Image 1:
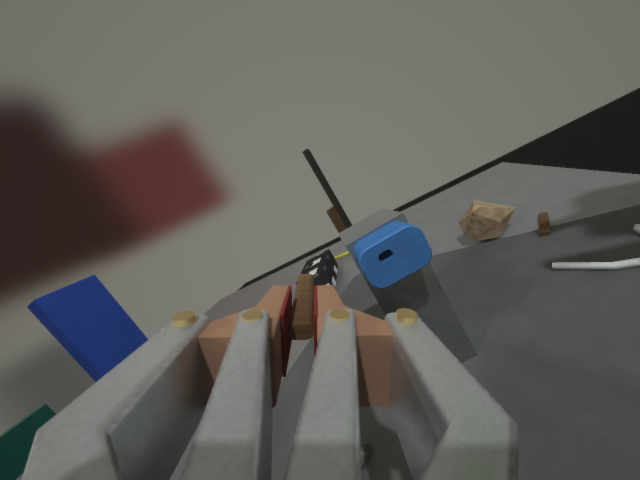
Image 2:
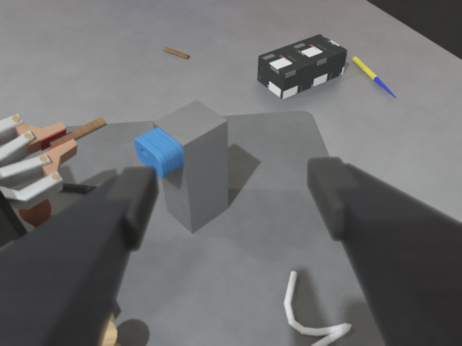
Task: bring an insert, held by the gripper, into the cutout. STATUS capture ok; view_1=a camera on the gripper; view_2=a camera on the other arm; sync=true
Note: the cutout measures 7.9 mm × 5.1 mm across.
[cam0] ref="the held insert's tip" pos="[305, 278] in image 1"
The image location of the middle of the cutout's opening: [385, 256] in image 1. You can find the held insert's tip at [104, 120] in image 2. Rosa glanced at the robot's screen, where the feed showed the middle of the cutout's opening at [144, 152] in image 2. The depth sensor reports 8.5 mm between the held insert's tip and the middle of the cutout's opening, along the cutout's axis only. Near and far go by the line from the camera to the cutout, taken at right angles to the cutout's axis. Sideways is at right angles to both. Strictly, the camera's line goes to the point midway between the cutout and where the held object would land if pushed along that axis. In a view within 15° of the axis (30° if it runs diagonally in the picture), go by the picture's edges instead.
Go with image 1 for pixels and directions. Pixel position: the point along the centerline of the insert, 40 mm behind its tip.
[301, 326]

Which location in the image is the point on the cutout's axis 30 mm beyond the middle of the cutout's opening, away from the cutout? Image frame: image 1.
[409, 277]

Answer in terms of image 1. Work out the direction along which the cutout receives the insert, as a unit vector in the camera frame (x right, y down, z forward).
[-0.01, -0.19, 0.98]

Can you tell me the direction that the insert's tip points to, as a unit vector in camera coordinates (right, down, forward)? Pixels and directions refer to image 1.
[-0.03, -0.18, 0.98]

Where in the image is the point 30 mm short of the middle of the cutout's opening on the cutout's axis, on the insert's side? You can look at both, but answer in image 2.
[109, 171]

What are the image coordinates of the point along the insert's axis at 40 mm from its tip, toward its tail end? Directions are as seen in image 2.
[55, 144]

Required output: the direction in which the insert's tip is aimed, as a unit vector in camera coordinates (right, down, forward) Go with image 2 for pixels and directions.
[0.72, -0.49, 0.49]

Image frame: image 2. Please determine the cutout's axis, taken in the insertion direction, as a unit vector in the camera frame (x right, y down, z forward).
[0.73, -0.48, 0.48]

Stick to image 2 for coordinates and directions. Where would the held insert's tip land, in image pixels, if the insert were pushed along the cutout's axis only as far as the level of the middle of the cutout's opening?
[113, 116]

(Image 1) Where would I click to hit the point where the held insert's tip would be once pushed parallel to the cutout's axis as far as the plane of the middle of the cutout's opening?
[306, 272]

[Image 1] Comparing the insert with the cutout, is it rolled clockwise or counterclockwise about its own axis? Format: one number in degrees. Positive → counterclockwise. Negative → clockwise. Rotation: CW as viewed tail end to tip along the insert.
-31

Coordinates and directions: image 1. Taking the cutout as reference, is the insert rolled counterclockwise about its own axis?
no

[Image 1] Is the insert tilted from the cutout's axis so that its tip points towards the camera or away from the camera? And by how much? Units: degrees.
0°

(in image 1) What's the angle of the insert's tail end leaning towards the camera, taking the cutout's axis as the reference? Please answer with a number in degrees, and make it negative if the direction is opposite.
0

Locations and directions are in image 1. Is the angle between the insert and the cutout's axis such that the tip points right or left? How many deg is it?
left, 1°

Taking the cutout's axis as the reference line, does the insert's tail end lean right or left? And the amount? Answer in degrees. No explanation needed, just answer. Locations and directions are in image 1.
right, 1°

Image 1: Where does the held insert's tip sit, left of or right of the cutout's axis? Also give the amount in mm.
left, 39.4 mm
